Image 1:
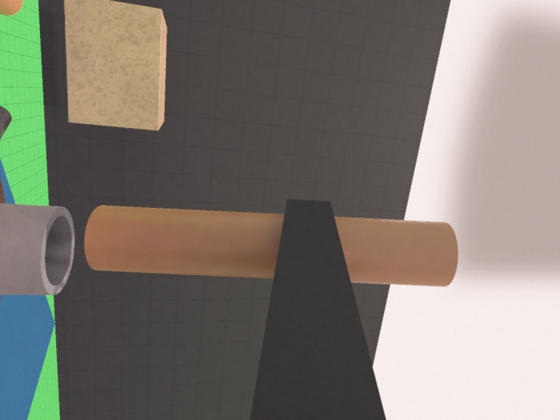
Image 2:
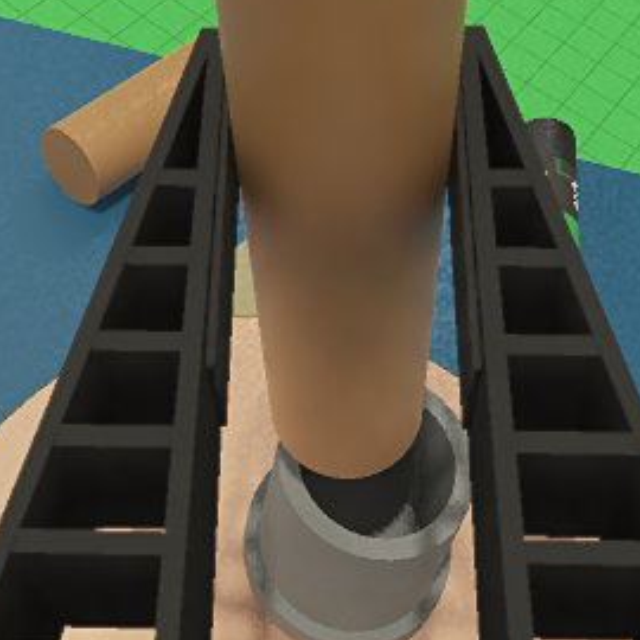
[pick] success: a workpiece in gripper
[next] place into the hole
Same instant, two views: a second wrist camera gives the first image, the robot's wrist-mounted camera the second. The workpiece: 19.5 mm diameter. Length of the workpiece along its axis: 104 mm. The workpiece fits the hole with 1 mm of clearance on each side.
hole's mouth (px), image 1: [59, 250]
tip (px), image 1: [100, 237]
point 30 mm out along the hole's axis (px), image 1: [161, 253]
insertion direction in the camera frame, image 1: [-0.98, -0.06, -0.18]
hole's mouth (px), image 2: [377, 459]
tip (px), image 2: [346, 402]
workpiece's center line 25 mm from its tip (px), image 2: [344, 317]
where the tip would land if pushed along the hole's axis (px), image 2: [332, 446]
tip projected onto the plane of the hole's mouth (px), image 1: [55, 235]
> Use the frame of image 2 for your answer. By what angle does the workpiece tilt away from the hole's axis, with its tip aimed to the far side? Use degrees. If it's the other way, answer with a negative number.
8
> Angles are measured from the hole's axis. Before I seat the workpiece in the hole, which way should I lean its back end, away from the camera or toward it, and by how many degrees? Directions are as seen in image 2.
Away from the camera, by 8 degrees.
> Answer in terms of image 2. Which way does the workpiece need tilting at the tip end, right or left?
Left
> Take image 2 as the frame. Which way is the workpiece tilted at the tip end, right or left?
Right
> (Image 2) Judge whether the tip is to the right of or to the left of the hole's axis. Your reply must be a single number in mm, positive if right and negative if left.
-6.1
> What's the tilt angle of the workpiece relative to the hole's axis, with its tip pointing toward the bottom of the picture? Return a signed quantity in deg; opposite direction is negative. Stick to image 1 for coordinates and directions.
-1
